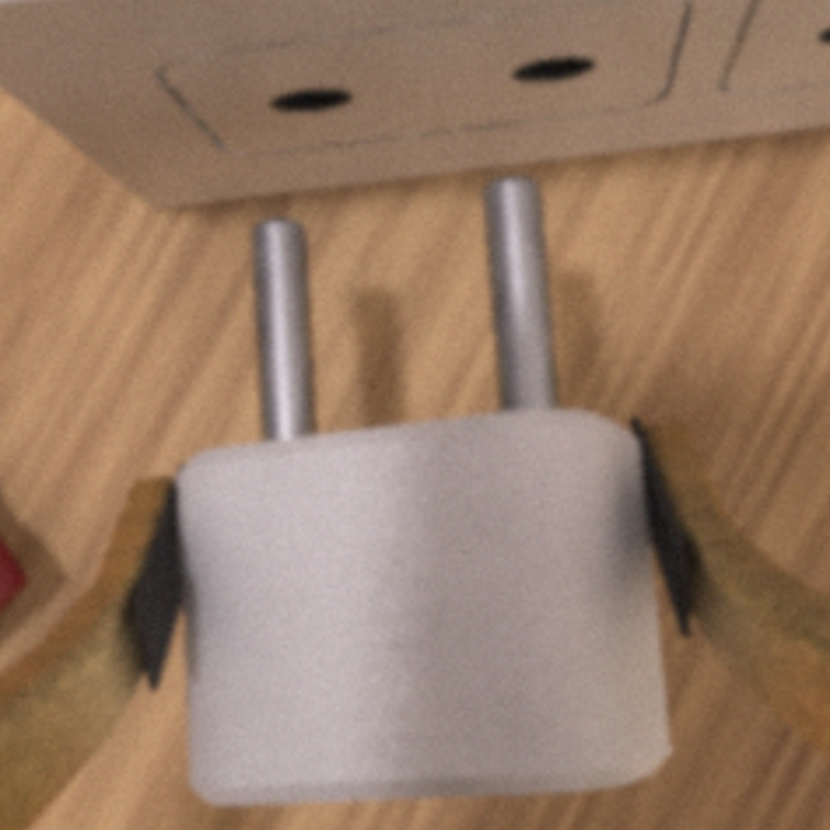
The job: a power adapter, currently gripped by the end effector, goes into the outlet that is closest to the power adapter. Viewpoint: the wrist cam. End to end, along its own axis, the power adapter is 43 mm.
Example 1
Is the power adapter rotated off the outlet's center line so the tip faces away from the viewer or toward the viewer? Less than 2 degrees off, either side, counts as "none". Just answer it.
Away
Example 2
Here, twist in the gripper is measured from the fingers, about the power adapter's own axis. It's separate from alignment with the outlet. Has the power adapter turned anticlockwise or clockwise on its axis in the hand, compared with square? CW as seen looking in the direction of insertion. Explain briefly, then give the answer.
Across its tip, its midline runs from (254, 228) to (538, 177)
Square in the fingers, that would run from (239, 216) to (544, 191)
So it's rolled about 18° anticlockwise
Answer: Anticlockwise
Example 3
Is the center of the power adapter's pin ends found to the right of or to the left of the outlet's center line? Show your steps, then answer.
Tip at (391, 203), outlet at (431, 85)
Gap along the axis ≈ 9.5 mm
Pushed straight in, it lands at (378, 82)
Its miss has a component of 52.7 px to the left
Scale that way ≈ 13.0 px/mm
Offset = 52.7 / 13.0 = 4.1 mm
Answer: Left
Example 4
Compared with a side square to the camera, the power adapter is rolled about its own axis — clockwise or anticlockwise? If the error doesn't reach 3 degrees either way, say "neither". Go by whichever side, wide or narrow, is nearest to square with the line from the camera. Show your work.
Across its tip, its midline runs from (254, 228) to (538, 177)
Square to the camera, that would run from (238, 214) to (544, 193)
So it's rolled about 21° anticlockwise
Answer: Anticlockwise
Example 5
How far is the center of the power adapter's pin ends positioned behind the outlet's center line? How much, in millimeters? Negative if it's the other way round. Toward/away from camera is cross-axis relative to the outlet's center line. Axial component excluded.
-2.5
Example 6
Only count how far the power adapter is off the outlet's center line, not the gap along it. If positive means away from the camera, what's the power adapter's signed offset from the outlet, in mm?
-2.5 mm
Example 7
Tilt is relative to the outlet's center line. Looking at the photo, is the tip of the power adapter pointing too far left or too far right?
It's pointing too far right.
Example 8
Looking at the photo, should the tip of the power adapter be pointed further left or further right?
It should be pointed further left.
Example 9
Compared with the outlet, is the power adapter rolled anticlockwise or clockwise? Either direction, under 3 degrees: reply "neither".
Anticlockwise
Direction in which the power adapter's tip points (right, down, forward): [-0.07, -0.98, 0.19]
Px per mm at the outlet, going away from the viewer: 3.5
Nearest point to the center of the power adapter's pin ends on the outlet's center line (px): (445, 204)
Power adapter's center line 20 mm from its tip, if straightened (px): (419, 467)
